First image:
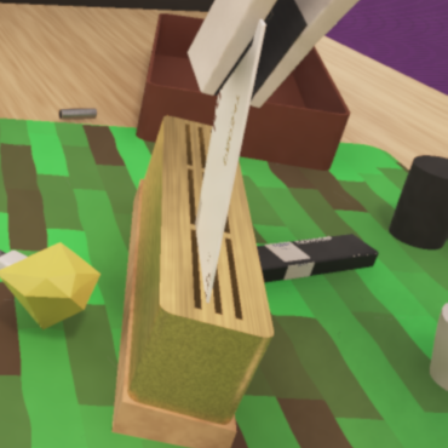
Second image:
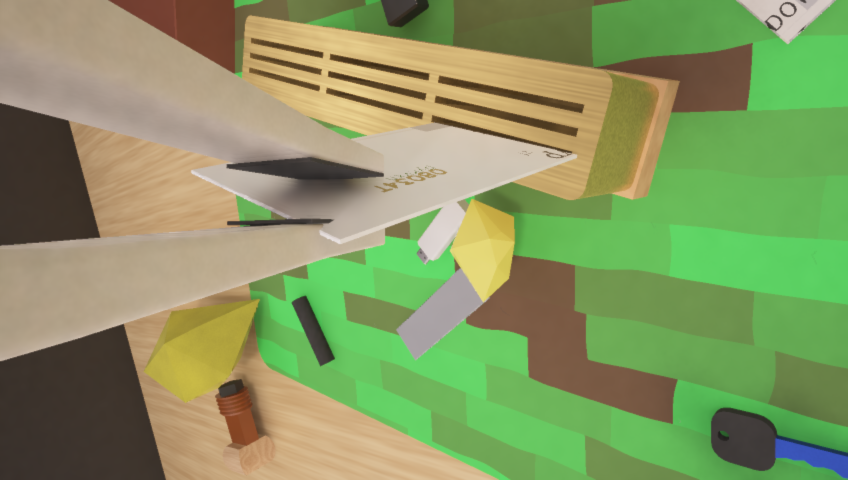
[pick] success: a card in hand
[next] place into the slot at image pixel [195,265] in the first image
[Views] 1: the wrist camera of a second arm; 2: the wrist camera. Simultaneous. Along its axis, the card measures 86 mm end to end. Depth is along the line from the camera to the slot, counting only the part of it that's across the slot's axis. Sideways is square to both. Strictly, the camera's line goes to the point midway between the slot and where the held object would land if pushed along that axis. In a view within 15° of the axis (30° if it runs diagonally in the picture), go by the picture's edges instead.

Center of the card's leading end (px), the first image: [201, 260]
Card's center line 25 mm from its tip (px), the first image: [213, 195]
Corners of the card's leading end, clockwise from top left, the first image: [195, 226], [197, 226], [208, 301], [205, 300]
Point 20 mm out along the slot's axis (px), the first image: [214, 217]
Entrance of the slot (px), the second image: [494, 135]
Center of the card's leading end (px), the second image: [499, 138]
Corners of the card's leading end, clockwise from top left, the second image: [437, 123], [573, 153], [572, 156], [437, 125]
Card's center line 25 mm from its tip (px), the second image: [447, 151]
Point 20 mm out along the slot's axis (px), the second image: [457, 134]
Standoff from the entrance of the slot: 5.4 mm
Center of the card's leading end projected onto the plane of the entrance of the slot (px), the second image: [508, 138]
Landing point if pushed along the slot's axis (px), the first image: [196, 273]
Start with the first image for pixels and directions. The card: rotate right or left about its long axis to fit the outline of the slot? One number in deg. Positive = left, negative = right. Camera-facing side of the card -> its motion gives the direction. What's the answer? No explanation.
2
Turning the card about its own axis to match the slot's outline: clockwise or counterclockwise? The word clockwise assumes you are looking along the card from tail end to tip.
Clockwise
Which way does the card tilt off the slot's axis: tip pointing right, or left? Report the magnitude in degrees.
9 degrees right
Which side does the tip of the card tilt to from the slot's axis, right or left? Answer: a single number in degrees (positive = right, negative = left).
9
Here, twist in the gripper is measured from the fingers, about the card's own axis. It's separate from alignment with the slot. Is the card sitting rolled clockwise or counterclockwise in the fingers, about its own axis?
Clockwise
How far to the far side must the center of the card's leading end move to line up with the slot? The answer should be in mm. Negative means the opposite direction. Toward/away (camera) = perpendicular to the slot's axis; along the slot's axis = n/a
5.1
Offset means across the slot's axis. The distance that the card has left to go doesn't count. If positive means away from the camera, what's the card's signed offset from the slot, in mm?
-5.1 mm
